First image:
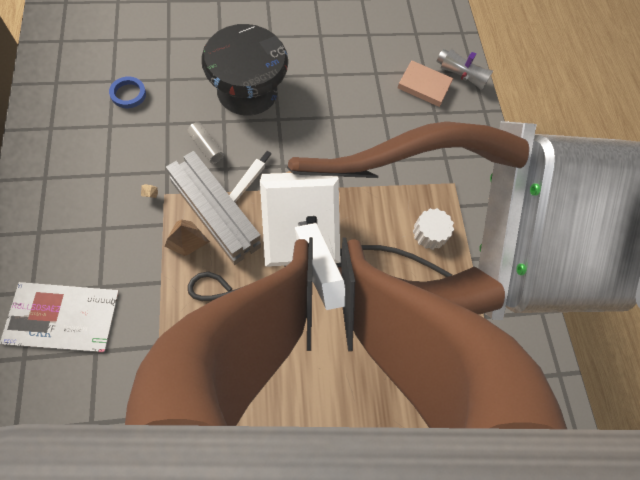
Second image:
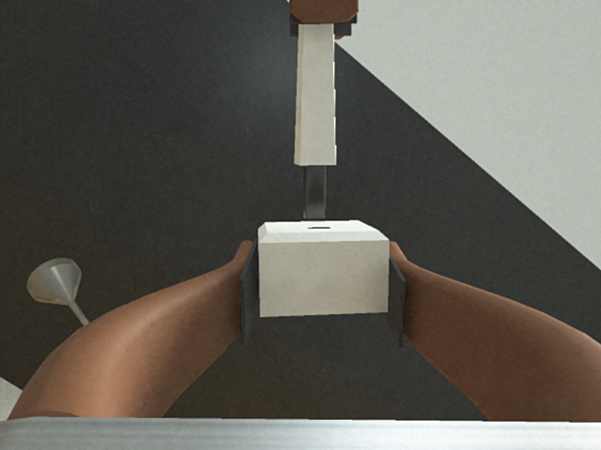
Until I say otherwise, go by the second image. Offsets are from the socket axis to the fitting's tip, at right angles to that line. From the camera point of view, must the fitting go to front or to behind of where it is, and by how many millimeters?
To front, 3 mm
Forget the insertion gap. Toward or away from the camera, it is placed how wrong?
Too far away from the camera
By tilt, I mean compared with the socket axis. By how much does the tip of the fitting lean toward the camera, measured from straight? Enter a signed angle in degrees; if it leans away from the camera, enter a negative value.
-4.5°
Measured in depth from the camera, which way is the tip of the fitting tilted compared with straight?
Away from the camera
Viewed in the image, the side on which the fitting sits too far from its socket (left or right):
Left
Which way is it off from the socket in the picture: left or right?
Left
